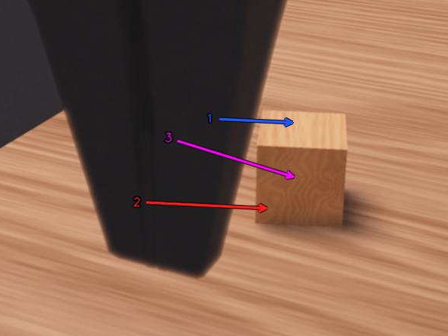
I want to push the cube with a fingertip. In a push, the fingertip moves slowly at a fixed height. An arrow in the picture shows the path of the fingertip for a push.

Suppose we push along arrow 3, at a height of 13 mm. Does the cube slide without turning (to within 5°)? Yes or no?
No
